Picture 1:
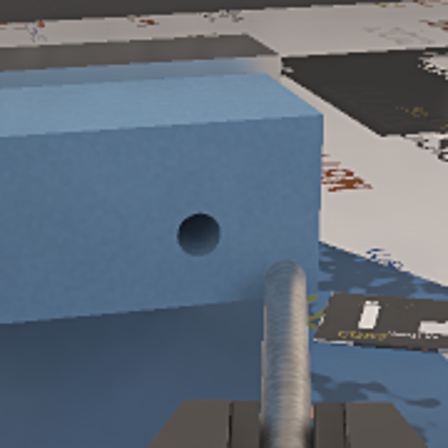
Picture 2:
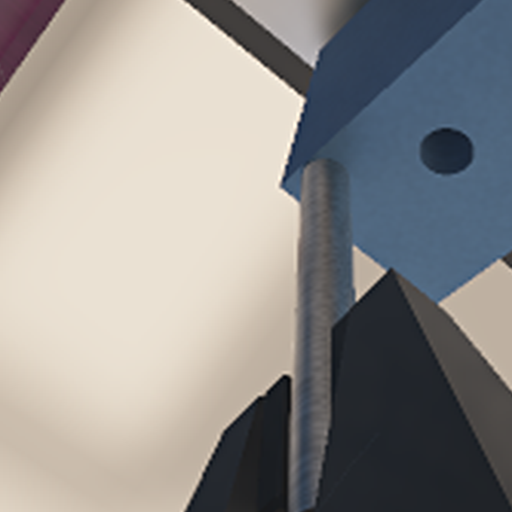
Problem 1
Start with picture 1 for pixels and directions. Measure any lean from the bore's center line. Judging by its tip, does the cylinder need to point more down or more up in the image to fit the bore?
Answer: down
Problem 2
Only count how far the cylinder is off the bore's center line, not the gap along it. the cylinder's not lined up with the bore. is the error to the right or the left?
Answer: to the right
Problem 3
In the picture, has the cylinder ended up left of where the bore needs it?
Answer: No
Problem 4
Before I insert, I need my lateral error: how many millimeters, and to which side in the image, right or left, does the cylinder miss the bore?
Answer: 9.1 mm, right
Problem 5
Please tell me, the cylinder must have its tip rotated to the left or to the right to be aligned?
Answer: To the left.
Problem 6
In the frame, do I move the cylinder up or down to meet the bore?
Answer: up
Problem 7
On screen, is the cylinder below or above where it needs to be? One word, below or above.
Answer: below
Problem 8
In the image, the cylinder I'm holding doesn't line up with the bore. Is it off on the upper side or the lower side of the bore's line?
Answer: lower
